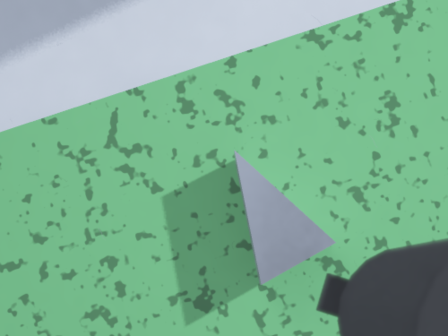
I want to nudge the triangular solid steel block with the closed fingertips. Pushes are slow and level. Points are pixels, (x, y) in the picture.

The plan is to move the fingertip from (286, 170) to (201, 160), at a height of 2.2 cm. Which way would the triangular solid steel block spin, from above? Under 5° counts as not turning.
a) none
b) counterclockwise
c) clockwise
b
